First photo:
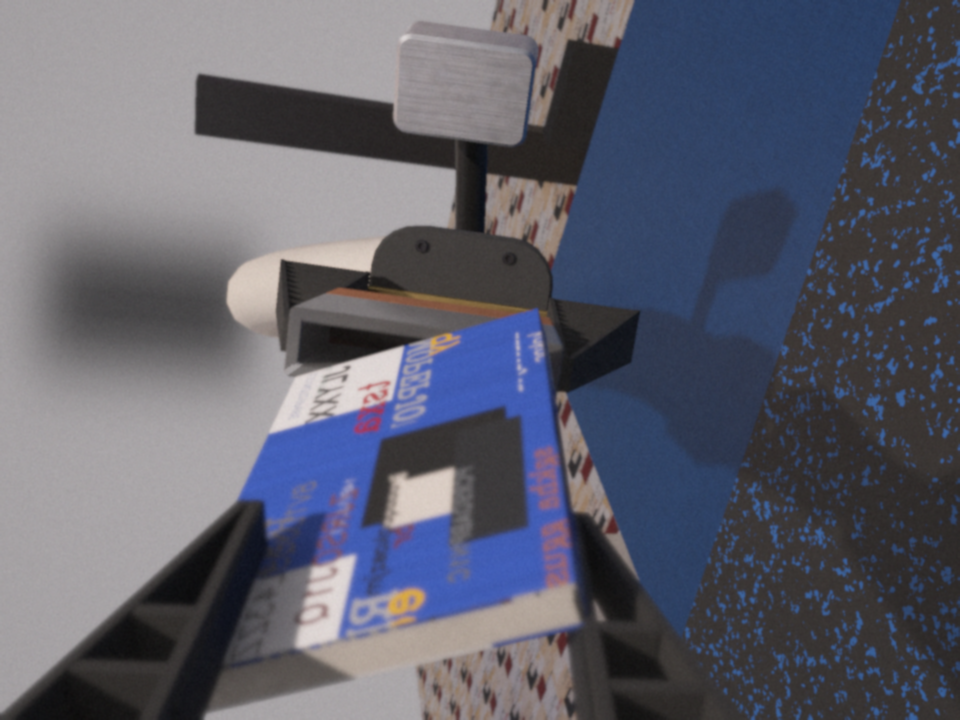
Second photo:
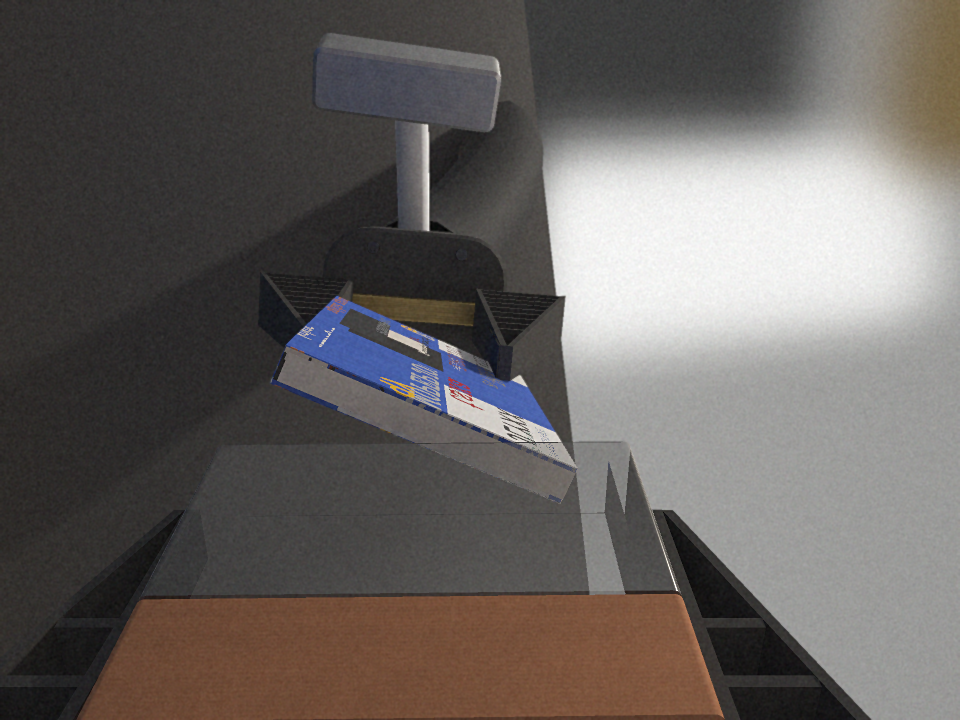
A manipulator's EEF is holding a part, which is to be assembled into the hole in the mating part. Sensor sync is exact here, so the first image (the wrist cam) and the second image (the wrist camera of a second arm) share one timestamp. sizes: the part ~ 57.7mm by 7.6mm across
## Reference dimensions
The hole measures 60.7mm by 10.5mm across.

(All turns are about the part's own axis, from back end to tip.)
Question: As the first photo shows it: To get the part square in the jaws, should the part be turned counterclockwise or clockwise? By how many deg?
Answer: Clockwise, 19.5°
